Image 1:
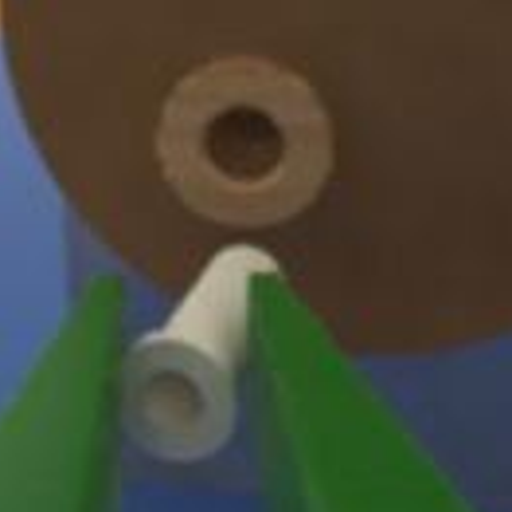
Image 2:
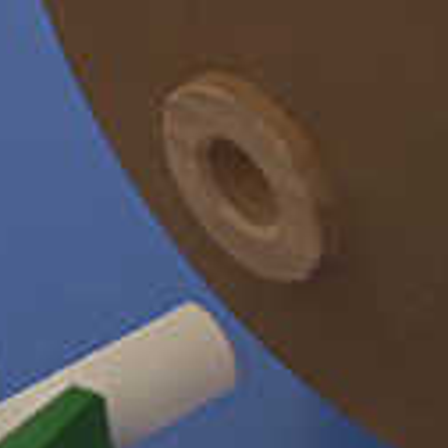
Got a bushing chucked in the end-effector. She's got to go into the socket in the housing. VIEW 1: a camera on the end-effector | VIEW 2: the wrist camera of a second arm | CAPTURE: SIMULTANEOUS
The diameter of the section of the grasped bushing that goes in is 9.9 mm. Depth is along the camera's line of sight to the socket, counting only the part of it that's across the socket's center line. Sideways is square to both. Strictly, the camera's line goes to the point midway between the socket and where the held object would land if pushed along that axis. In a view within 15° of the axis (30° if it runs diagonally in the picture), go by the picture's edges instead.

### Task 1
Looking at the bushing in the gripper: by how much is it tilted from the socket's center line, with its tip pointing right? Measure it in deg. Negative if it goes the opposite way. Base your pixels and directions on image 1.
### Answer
7
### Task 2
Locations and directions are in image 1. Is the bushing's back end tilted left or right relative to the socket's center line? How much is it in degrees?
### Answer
left, 7 degrees
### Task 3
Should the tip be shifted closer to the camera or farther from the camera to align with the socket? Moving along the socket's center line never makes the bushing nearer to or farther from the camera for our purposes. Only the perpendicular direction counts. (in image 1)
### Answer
closer
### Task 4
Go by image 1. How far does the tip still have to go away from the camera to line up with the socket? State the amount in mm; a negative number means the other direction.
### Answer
-14.2
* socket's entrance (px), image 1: [243, 148]
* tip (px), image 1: [246, 283]
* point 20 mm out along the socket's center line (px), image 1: [221, 210]
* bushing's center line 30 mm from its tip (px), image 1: [177, 393]
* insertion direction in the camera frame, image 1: [0.18, -0.28, 0.94]
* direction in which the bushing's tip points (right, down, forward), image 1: [0.29, -0.20, 0.94]
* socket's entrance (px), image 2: [237, 187]
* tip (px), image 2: [208, 346]
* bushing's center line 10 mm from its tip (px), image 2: [127, 391]
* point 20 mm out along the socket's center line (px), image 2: [84, 295]
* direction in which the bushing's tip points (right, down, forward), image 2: [0.75, -0.41, 0.53]
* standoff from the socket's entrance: 8.2 mm
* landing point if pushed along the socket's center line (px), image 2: [264, 303]
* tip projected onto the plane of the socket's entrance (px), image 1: [253, 255]
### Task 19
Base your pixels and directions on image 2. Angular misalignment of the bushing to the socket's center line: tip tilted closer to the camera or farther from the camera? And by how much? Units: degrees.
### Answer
closer, 1 degree
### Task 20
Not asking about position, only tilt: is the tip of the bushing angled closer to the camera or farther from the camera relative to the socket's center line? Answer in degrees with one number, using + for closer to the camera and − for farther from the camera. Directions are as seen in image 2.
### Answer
1
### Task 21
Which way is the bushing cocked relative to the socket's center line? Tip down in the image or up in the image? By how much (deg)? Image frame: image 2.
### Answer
down, 8 degrees
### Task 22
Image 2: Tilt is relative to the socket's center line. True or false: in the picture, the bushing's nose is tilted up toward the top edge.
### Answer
False
